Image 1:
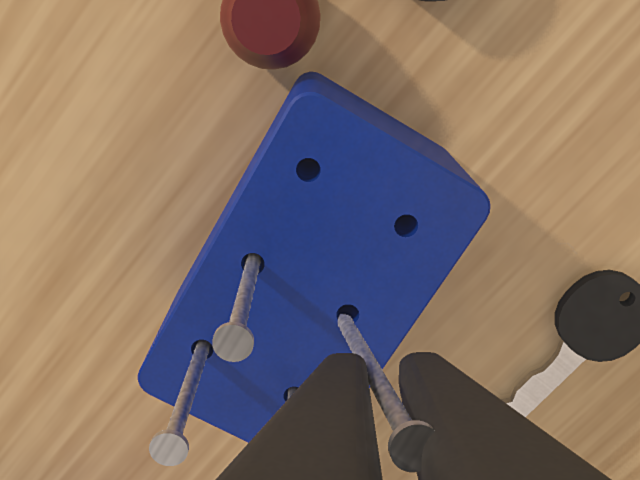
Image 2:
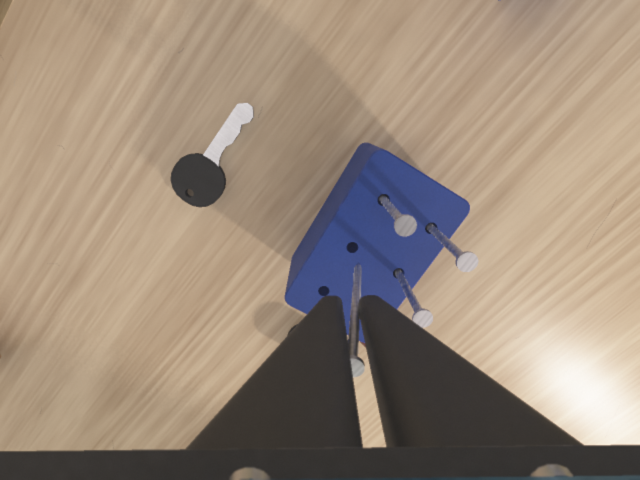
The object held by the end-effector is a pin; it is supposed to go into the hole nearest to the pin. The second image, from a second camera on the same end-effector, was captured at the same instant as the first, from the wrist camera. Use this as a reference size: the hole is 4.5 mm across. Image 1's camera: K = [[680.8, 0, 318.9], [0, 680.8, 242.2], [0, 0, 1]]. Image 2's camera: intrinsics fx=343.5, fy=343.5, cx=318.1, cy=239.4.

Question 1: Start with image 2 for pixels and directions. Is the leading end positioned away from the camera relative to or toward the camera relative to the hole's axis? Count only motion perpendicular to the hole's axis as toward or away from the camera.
Away
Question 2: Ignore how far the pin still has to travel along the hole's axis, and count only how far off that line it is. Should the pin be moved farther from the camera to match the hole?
No
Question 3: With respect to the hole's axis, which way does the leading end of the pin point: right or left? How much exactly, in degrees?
10° right
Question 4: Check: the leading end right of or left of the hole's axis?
Right
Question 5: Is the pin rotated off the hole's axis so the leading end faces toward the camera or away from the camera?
Toward
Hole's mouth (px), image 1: [347, 314]
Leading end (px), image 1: [341, 314]
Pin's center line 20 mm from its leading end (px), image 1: [363, 355]
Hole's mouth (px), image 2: [352, 247]
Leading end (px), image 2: [358, 262]
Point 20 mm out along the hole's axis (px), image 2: [358, 269]
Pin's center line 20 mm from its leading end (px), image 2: [356, 295]
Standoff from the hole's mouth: 6.9 mm
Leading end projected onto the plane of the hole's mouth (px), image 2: [356, 255]
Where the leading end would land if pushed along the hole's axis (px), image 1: [339, 299]
